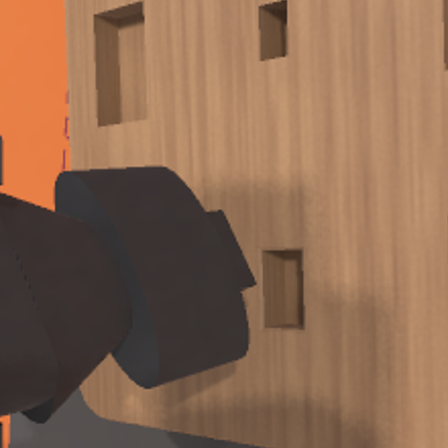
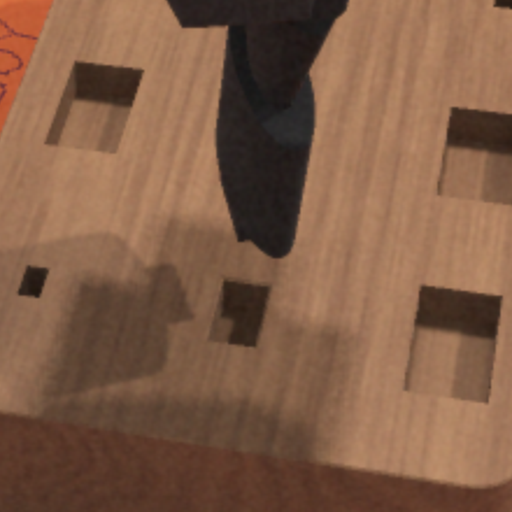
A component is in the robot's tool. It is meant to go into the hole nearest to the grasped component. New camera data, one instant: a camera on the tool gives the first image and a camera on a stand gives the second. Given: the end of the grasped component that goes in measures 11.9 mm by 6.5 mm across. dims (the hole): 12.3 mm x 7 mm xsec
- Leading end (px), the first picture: (222,255)
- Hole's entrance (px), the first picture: (281,289)
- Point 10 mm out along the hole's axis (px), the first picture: (242,293)
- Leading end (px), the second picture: (250,210)
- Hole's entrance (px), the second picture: (238,311)
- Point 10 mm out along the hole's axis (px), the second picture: (240,264)
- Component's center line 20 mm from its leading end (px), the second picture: (264,111)
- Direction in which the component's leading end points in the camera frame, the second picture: [-0.02, 0.61, 0.79]
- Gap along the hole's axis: 15.1 mm
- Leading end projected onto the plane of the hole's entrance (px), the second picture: (248,282)
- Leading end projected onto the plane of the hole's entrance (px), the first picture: (281,251)
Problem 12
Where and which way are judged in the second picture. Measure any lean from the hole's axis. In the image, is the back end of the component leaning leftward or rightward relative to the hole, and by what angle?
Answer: Rightward, 4°
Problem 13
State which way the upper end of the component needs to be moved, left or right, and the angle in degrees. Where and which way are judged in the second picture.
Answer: Left, 4 degrees
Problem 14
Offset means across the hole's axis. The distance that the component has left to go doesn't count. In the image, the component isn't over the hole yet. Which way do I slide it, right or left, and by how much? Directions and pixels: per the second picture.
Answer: Left, 1.3 mm
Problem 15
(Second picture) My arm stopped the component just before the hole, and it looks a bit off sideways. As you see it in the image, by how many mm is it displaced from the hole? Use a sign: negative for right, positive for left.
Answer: -1.3 mm
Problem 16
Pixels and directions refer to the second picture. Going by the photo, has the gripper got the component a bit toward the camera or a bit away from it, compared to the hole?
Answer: A bit away from the camera, 5.8 mm.
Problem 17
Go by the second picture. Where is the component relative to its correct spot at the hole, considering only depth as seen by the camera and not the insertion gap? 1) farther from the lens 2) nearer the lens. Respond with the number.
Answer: 1
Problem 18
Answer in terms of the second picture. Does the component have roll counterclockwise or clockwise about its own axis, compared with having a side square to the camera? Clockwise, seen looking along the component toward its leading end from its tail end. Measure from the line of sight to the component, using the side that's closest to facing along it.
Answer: Counterclockwise
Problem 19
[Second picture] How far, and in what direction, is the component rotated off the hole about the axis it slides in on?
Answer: 23 degrees counterclockwise
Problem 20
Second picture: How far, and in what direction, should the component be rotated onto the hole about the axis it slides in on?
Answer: 23 degrees clockwise
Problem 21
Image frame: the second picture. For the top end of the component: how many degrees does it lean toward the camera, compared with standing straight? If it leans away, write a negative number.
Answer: +4°
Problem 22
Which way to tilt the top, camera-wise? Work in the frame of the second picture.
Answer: Away from the camera.
